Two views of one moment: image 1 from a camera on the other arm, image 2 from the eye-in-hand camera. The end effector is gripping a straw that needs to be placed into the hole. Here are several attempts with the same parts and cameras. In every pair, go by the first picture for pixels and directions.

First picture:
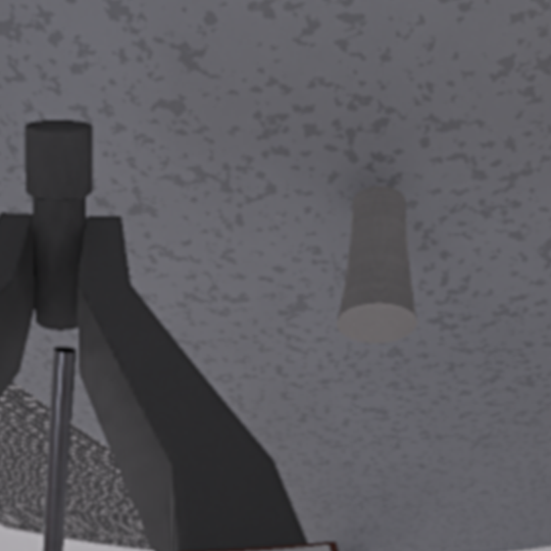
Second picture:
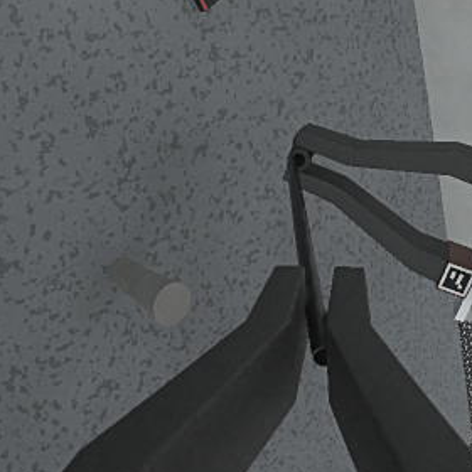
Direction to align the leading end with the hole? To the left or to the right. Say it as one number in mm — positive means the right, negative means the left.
-0.9

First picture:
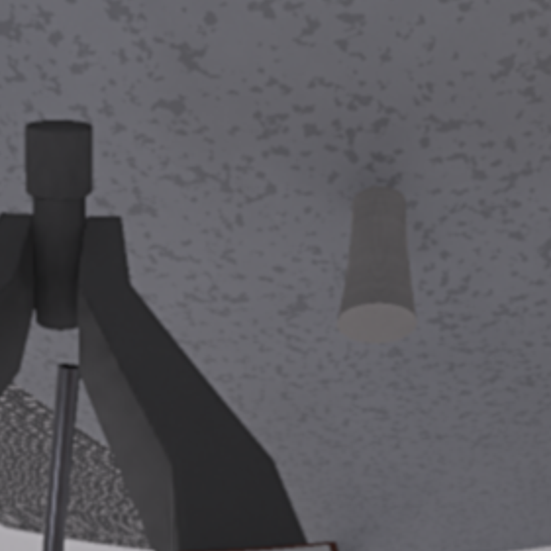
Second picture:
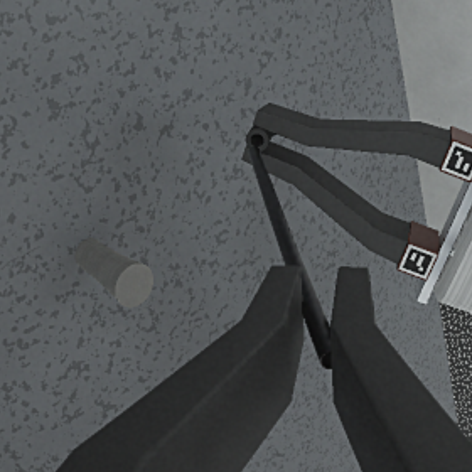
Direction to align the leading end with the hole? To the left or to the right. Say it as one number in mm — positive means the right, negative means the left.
-1.8

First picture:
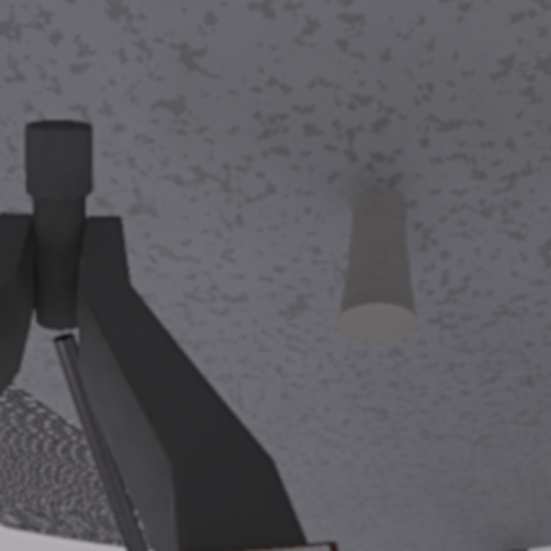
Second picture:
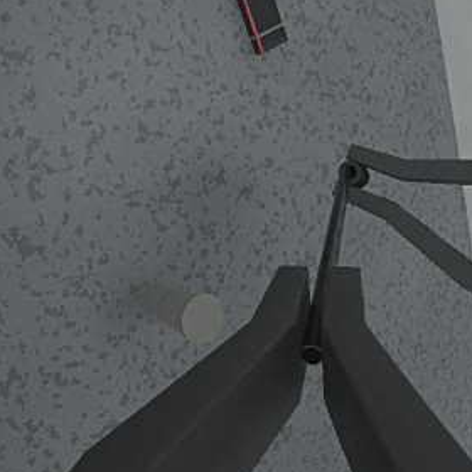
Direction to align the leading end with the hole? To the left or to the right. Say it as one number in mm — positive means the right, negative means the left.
-0.5

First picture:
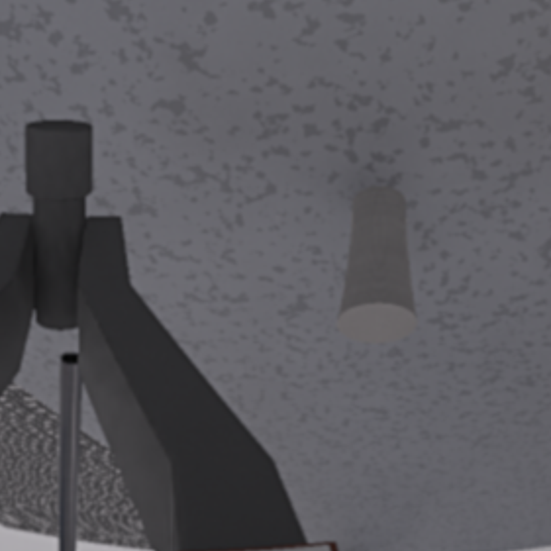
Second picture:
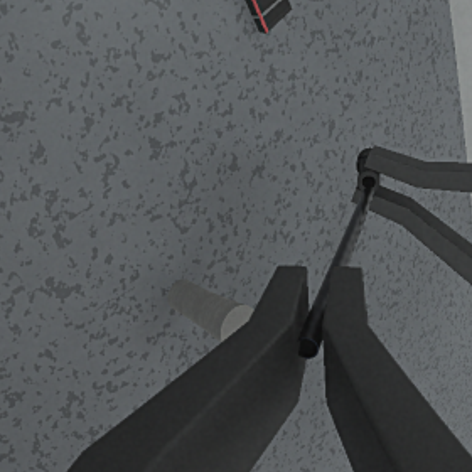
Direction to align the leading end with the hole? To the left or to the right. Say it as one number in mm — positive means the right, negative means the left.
-2.3

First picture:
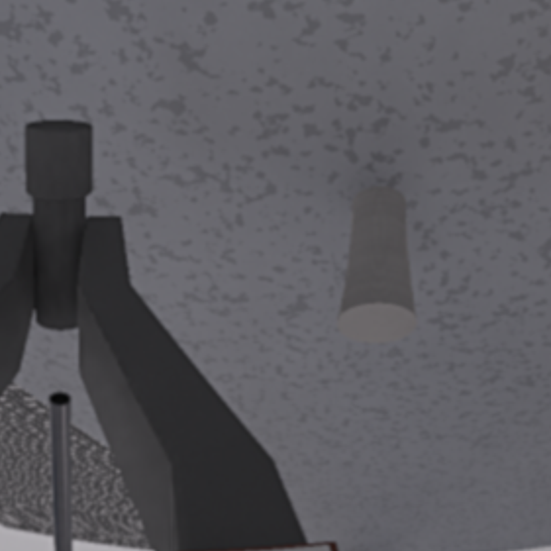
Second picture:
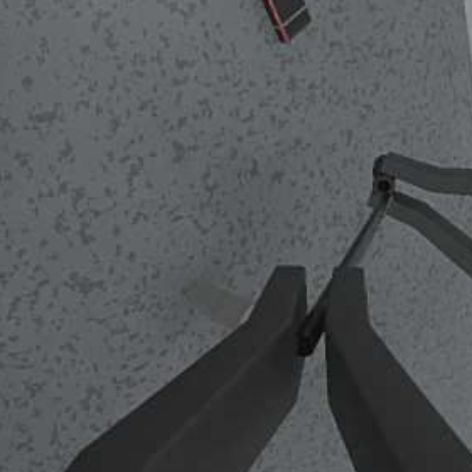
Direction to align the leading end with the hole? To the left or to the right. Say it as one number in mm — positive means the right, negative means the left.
0.6

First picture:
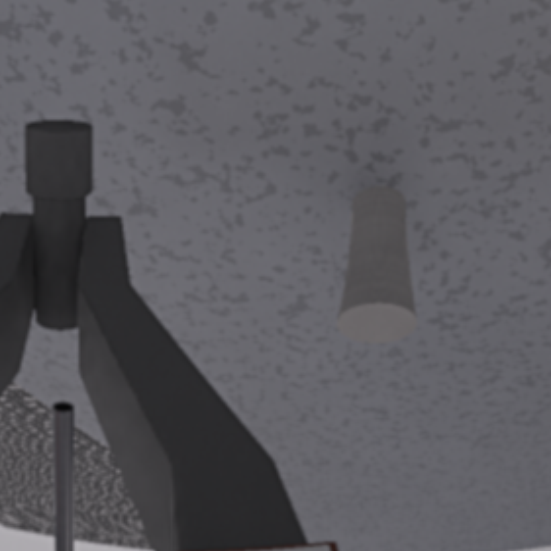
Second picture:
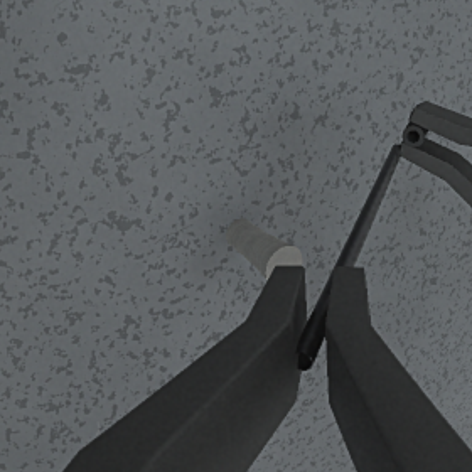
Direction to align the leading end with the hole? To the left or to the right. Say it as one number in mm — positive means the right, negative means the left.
-0.1
